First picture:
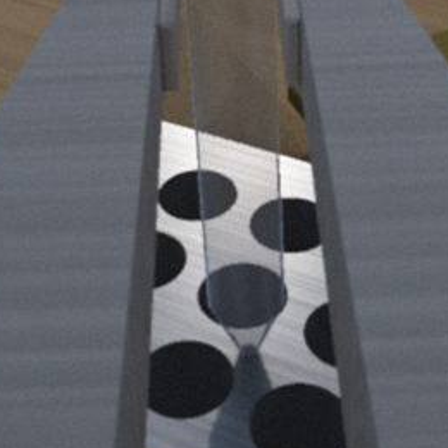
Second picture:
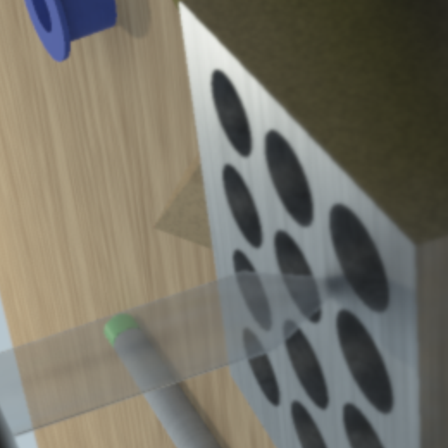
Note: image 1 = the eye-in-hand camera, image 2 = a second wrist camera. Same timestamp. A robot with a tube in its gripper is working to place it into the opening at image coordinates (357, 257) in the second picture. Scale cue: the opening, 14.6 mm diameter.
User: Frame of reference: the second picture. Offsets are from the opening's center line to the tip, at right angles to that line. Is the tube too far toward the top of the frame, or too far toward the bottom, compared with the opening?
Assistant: Too far toward the bottom

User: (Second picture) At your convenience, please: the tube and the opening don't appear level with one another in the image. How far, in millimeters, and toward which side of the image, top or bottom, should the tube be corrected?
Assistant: Toward the top, 2 mm

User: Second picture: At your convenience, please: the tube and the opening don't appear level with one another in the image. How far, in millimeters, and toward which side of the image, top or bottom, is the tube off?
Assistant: Toward the bottom, 2 mm

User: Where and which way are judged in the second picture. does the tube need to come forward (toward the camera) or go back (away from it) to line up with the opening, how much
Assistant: forward, 15 mm

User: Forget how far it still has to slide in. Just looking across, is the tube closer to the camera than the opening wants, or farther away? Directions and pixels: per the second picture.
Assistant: farther away

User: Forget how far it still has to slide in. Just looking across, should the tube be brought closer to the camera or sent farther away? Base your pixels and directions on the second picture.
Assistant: closer
